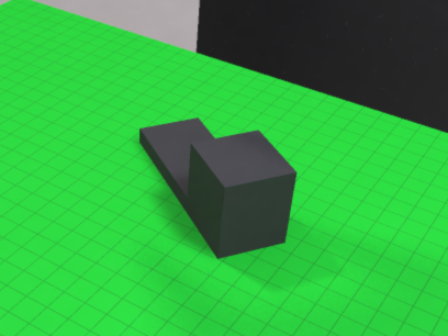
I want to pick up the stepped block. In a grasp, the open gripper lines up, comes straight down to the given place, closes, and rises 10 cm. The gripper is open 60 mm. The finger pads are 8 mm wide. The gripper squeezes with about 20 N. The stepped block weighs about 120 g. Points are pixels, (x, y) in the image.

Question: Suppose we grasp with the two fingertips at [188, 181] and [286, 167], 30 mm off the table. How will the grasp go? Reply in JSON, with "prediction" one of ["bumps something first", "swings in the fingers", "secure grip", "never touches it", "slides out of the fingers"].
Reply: {"prediction": "secure grip"}
